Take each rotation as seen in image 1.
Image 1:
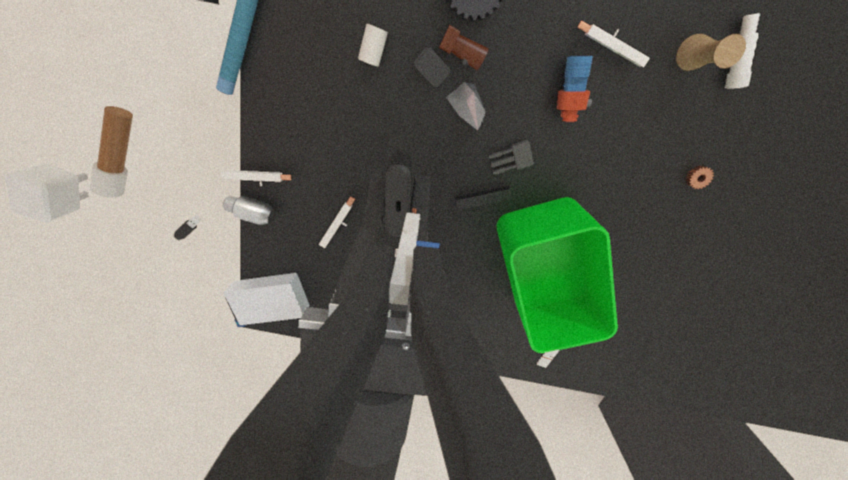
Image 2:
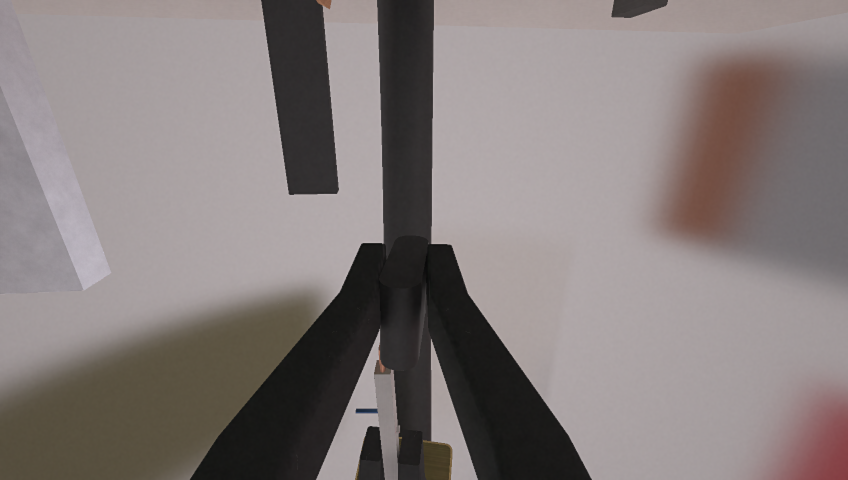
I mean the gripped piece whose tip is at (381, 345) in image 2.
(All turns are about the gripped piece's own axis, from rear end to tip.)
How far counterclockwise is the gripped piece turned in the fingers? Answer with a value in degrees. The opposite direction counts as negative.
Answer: -3
